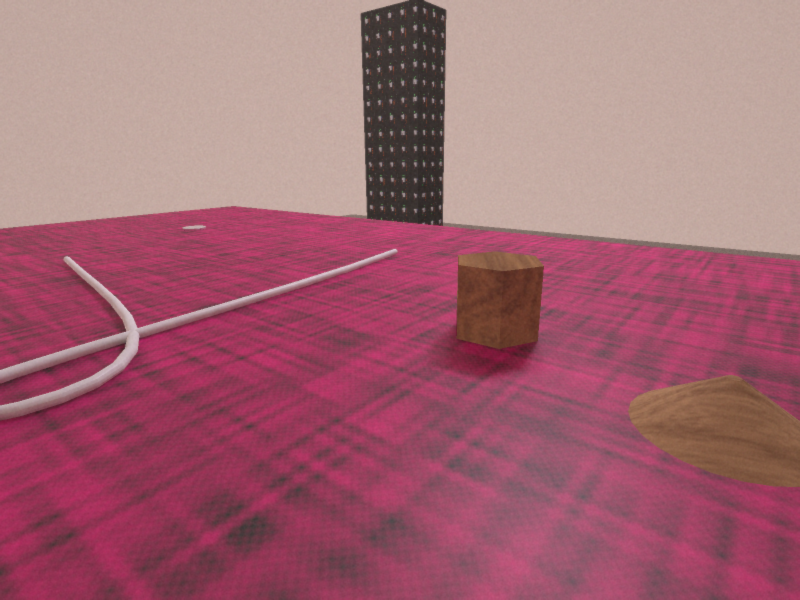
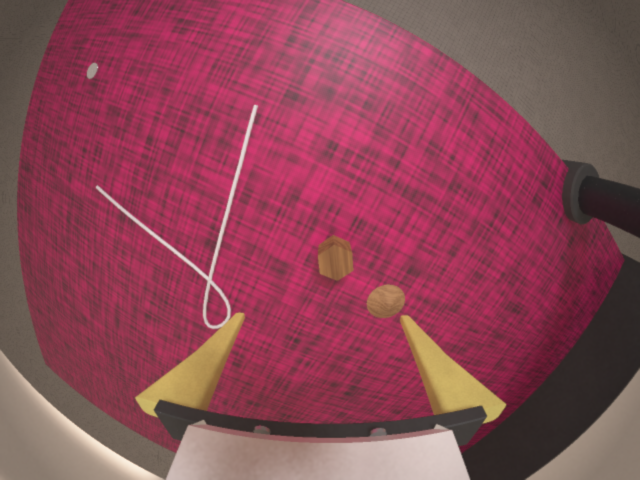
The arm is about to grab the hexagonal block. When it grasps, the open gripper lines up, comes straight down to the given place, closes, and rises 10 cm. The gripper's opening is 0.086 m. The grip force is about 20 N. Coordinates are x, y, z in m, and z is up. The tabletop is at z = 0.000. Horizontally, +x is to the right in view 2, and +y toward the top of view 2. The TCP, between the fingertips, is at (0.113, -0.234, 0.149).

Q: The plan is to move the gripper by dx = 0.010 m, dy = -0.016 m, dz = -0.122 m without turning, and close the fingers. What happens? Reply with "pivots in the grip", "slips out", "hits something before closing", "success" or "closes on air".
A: success

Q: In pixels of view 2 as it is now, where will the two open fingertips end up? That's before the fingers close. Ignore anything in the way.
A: (290, 259) and (376, 260)

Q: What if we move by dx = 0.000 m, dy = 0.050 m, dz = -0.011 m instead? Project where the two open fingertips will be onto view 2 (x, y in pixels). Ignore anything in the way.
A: (240, 223) and (405, 225)

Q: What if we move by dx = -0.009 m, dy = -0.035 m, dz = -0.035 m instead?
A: (252, 326) and (370, 330)

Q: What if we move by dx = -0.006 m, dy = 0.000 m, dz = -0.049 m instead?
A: (254, 276) and (374, 279)

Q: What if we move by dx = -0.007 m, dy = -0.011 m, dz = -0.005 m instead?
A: (238, 325) and (383, 329)

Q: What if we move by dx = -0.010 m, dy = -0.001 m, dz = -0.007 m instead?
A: (231, 309) and (380, 313)

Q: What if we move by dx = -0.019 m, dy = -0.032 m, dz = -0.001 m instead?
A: (223, 353) and (361, 360)

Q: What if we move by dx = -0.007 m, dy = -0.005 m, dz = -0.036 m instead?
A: (249, 291) and (375, 294)

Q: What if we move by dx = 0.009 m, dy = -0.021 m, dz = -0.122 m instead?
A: (288, 264) and (375, 265)
